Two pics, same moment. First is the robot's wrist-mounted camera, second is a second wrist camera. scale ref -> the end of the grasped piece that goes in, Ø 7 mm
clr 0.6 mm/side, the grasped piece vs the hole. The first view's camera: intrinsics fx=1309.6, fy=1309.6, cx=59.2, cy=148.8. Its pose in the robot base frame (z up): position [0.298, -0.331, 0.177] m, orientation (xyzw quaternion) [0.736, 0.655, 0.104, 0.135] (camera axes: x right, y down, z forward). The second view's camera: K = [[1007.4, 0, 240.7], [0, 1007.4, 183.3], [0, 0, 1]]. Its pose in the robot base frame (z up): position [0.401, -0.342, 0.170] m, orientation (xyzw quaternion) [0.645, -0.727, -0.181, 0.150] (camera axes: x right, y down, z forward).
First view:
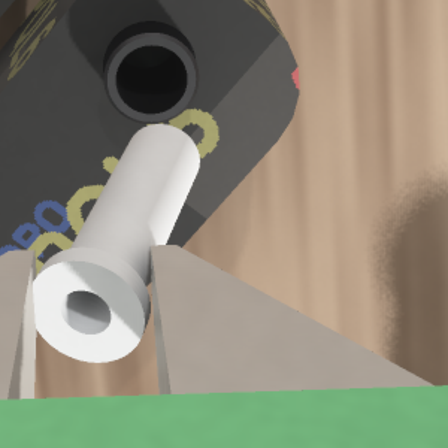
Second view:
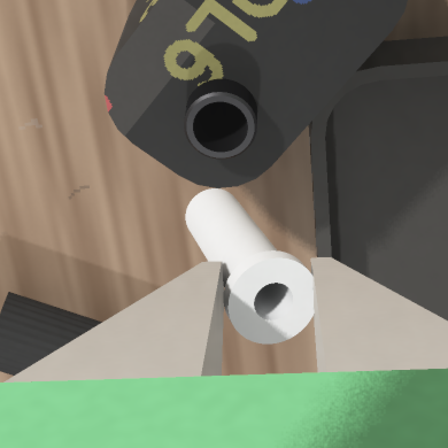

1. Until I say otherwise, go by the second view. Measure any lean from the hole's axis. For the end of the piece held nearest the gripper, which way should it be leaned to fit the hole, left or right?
left
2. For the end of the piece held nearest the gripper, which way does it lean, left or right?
right
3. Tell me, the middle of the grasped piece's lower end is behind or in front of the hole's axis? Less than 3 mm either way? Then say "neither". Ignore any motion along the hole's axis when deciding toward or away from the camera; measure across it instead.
neither
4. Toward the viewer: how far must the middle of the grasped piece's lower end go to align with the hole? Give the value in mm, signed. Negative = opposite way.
0.2
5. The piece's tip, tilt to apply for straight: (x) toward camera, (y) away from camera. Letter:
x
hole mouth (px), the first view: [151, 80]
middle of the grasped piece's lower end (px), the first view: [163, 157]
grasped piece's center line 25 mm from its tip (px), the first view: [89, 304]
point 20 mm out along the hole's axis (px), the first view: [160, 137]
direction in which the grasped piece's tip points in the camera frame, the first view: [0.30, -0.46, 0.84]
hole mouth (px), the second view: [220, 127]
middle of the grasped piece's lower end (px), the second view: [213, 215]
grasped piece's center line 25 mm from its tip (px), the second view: [270, 296]
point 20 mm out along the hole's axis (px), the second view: [215, 189]
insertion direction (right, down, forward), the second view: [0.02, -0.46, 0.89]
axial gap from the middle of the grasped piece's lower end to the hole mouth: 26.3 mm
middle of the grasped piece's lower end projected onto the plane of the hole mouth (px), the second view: [220, 128]
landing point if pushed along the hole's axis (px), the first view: [151, 78]
